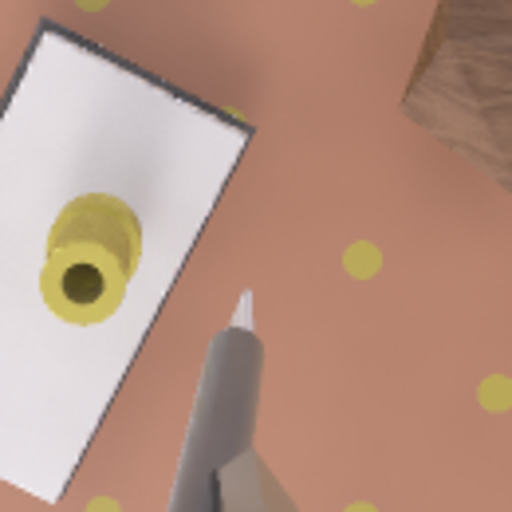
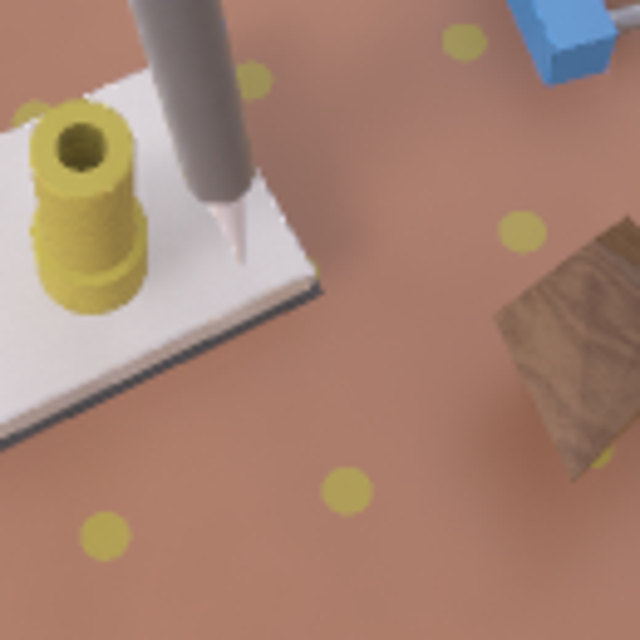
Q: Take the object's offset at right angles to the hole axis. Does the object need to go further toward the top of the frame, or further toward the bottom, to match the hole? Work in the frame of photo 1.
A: Further toward the top
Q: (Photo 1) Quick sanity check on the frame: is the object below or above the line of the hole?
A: Below
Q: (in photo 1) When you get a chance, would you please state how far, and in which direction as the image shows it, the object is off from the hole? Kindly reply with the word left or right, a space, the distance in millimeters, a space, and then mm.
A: right 30.7 mm
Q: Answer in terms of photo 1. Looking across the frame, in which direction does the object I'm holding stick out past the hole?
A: To the right.
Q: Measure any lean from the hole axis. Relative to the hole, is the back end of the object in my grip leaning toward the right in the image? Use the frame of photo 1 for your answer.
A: No
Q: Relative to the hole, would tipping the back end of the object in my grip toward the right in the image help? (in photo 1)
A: Yes
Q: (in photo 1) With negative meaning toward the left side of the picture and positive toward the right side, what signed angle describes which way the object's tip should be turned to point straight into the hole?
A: -6°
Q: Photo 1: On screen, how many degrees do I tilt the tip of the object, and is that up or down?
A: 5°, down
